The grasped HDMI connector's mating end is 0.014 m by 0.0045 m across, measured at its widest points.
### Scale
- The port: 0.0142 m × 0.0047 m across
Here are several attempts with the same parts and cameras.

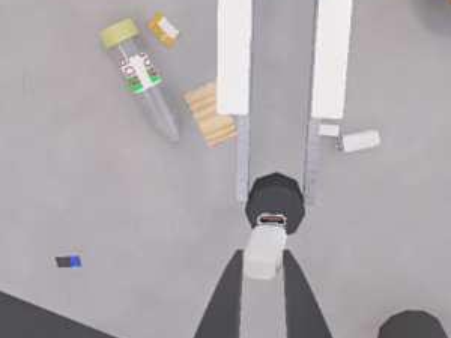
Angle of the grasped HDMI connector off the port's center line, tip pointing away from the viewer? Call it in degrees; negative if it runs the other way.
5
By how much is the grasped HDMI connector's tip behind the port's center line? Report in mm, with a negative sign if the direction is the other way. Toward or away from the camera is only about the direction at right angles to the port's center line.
-9.7
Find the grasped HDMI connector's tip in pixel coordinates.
[271, 227]

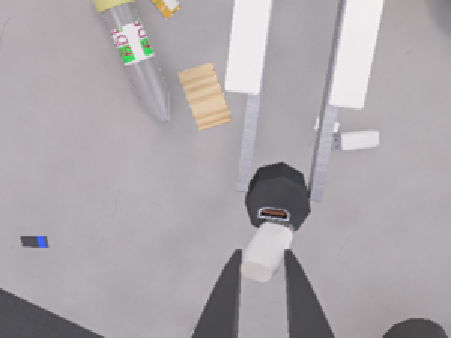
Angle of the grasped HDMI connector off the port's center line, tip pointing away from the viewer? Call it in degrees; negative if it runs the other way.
2
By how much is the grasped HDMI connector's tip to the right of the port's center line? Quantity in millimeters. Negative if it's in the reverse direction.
2.9
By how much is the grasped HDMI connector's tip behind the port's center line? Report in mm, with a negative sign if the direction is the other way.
2.1
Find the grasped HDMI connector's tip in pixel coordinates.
[279, 225]

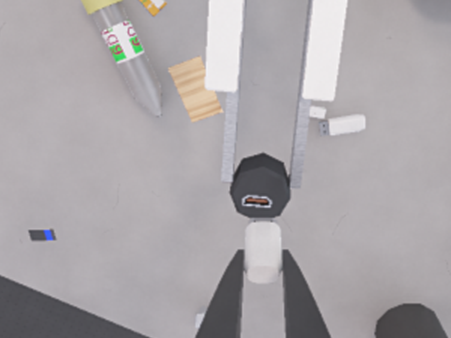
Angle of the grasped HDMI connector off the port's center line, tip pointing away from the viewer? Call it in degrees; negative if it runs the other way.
0
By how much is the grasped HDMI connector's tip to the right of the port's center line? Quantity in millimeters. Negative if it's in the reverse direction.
3.6
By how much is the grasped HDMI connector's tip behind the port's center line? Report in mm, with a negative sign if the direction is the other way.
-3.2
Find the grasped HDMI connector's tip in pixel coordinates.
[263, 221]

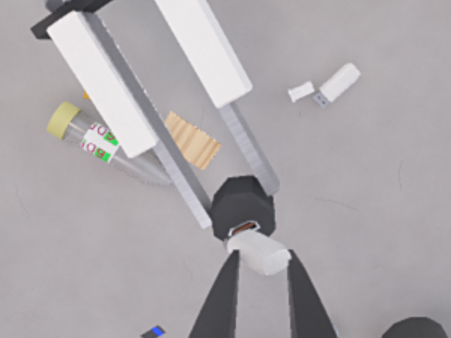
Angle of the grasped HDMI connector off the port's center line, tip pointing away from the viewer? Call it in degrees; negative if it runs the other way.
20
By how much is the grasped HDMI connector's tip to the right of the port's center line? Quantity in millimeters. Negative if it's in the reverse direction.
-3.6
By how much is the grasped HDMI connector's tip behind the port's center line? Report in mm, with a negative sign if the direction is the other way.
2.4
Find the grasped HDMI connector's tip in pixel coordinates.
[235, 238]

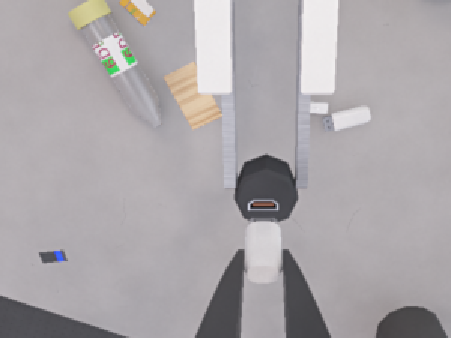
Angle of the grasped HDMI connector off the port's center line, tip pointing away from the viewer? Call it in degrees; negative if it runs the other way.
0
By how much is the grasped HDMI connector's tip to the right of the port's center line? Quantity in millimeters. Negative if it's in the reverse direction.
0.0
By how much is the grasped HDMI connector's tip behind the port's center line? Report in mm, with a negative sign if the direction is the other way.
0.0
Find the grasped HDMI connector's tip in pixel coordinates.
[263, 221]

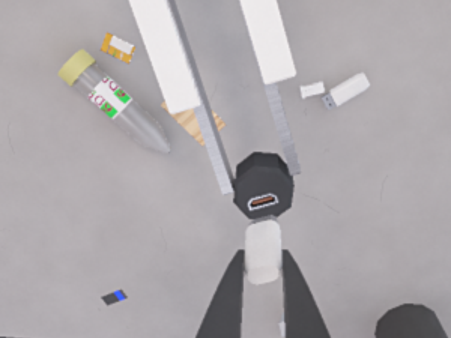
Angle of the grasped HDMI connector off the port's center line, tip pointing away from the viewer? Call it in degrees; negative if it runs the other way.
0
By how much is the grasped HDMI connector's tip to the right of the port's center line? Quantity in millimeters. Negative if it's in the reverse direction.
0.1
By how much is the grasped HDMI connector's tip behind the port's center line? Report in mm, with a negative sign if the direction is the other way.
0.0
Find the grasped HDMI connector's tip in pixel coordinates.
[262, 221]

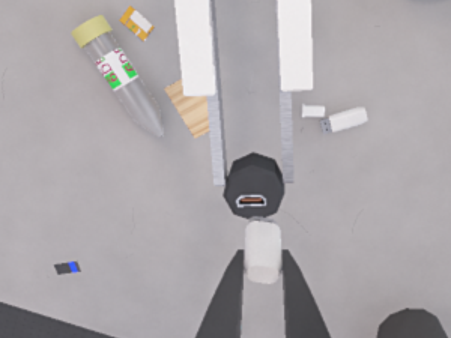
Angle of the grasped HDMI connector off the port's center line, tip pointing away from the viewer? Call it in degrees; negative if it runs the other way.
-2
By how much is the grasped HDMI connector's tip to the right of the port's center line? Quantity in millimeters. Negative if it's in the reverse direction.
7.0
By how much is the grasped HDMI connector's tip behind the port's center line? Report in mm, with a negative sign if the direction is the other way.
-1.6
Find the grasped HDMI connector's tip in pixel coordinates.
[263, 221]

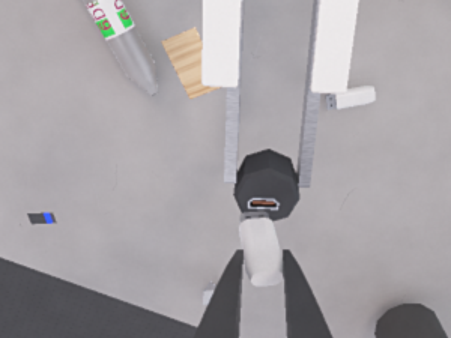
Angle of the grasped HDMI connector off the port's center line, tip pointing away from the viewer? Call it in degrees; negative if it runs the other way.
-1
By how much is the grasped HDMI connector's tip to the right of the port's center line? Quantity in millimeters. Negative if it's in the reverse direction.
-4.7
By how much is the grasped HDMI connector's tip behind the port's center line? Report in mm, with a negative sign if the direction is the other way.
-1.3
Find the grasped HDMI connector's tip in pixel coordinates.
[253, 215]
